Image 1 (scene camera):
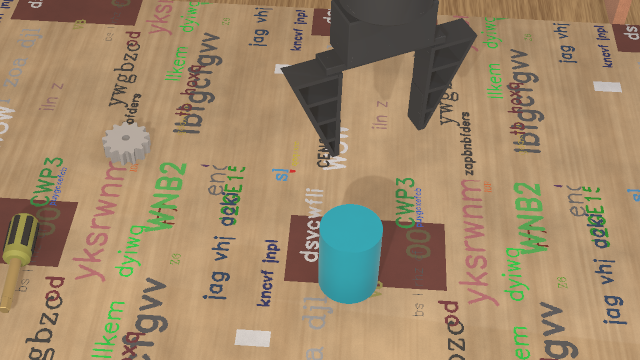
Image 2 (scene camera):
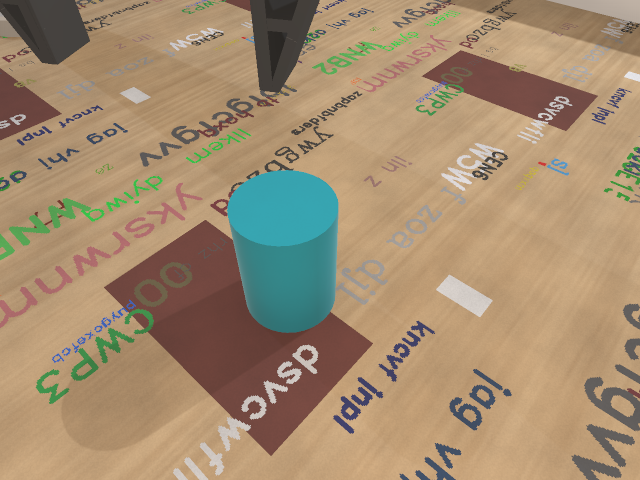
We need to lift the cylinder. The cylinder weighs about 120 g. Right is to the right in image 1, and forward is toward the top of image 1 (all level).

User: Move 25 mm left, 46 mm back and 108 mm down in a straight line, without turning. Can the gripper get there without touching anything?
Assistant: No
